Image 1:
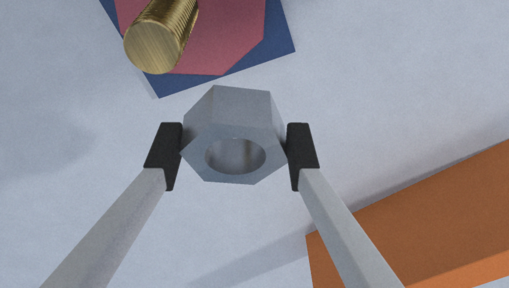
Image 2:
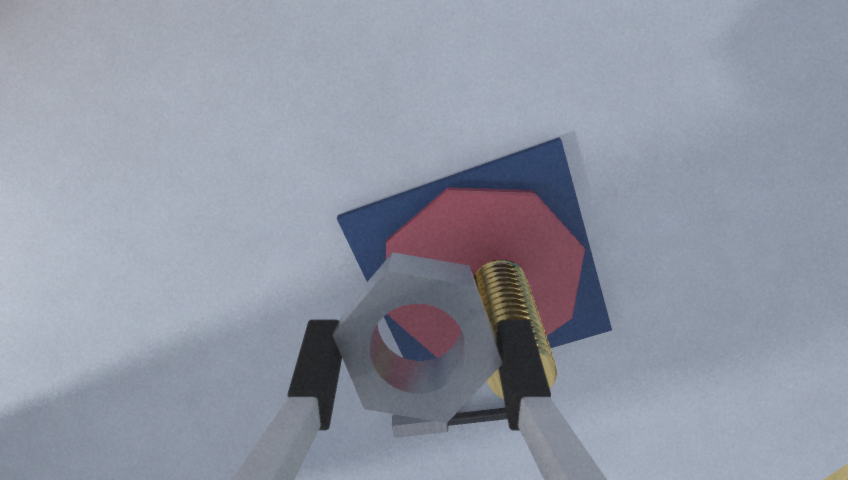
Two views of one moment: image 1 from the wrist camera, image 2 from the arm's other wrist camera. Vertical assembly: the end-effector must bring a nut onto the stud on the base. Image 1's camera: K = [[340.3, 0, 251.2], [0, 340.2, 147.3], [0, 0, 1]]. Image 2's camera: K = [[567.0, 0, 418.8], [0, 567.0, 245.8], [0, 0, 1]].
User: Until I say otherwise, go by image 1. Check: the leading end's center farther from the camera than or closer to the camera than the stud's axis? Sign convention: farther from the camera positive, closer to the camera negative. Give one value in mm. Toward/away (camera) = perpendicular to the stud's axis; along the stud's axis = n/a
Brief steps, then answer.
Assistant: Image 1: leading end at [235, 120], stud at [151, 49]
Image 2: leading end at [419, 321], stud at [522, 376]
Let g be the gap along the axis, d the offset away from image 1's camera, and s the offset to the right in image 1
s ≈ 41.1 mm
In image 1 it looks 6.4 mm out along the axis: 0.45 g + 0.85 d - 0.27 s = 6.4
In image 2 it looks -21.3 mm out along the axis: 0.65 g - 0.63 d - 0.43 s = -21.3
Solving: g = 9.5 mm, d = 15.6 mm
=> 15.6
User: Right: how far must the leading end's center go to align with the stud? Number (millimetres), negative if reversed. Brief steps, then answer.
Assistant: Leading end at [235, 120], stud at [151, 49]
Gap along the axis ≈ 9.4 mm
Pushed straight on, it lands at [236, 108]
Its miss has a component of 97.1 px right
Scale that way ≈ 2.36 px/mm
Offset = 97.1 / 2.36 = 41.1 mm
=> -41.1
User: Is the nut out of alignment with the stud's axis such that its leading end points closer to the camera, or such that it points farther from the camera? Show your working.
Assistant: If it were straight, the nut would be seen about 33° from end-on
It's seen about 47° from end-on
Its rear end leans 47 - 33 = 14° farther from the camera, so its leading end points closer to the camera
=> closer
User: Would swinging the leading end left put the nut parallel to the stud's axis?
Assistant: no
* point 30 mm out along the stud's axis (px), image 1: [131, 83]
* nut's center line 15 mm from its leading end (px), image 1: [235, 147]
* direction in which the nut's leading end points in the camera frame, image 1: [-0.03, -0.79, 0.62]
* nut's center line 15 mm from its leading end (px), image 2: [418, 341]
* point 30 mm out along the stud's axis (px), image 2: [539, 446]
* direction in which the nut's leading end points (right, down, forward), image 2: [0.02, -0.22, 0.98]
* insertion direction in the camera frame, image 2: [0.00, -0.45, 0.89]
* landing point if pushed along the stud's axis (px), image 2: [419, 304]
